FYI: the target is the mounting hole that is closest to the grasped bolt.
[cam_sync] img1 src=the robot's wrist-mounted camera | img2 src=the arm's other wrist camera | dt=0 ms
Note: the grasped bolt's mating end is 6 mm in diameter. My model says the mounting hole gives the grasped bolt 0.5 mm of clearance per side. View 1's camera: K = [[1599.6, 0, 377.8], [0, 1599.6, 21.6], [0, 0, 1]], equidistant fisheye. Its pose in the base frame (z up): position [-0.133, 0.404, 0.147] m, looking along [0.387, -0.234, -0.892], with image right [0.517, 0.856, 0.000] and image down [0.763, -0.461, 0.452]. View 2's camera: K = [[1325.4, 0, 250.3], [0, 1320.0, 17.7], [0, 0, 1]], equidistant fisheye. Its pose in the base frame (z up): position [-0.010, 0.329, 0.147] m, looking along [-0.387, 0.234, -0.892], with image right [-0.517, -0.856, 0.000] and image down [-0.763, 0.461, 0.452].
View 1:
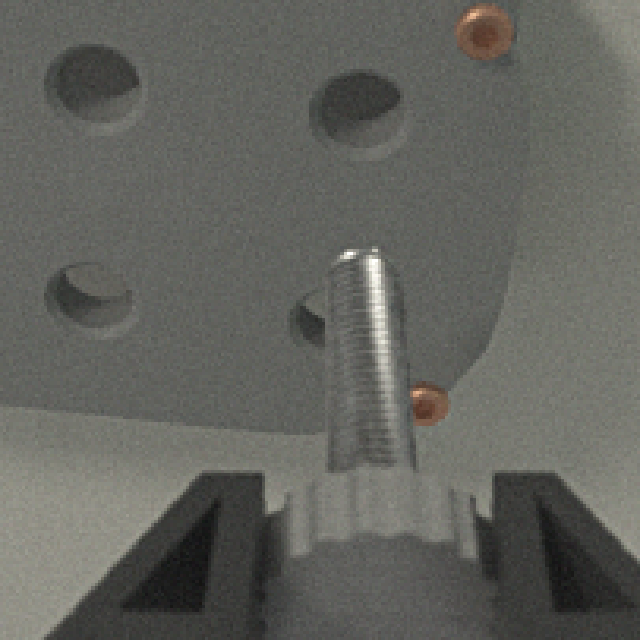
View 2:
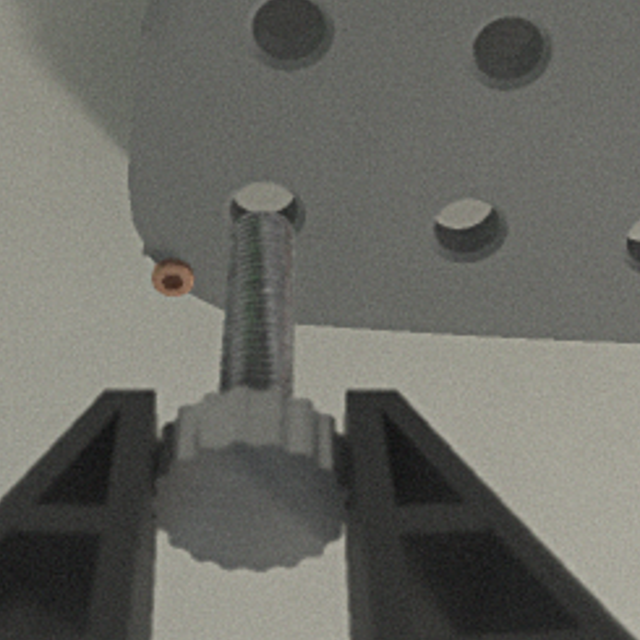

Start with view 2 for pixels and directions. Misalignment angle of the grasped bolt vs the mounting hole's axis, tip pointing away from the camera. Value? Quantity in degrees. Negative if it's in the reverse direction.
0.2

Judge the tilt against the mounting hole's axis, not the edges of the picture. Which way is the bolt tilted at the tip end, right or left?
Right

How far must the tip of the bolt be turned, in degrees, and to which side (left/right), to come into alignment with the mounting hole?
2.0 degrees, left

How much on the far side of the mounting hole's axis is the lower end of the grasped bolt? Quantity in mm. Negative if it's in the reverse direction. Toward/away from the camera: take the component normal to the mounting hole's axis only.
-6.9

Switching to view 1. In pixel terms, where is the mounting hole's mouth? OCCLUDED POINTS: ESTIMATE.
(361, 115)

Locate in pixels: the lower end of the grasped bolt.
(363, 278)

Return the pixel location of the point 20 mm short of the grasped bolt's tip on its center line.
(371, 457)

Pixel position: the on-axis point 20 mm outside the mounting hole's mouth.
(358, 260)

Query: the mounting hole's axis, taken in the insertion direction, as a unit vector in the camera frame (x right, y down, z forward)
[0.00, -0.45, 0.89]

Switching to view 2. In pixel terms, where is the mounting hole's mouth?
(263, 215)

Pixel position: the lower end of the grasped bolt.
(263, 234)

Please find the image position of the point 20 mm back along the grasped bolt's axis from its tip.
(256, 381)

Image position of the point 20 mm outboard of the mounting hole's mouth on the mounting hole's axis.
(265, 342)

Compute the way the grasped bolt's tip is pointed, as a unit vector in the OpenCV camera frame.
[0.04, -0.45, 0.89]

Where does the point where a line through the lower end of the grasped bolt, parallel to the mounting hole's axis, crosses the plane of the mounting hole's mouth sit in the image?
(262, 159)

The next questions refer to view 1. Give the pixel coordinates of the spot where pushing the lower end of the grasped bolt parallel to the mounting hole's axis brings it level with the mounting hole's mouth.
(364, 187)

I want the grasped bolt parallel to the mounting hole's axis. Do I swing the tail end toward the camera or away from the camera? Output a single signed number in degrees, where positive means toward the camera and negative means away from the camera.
0.1
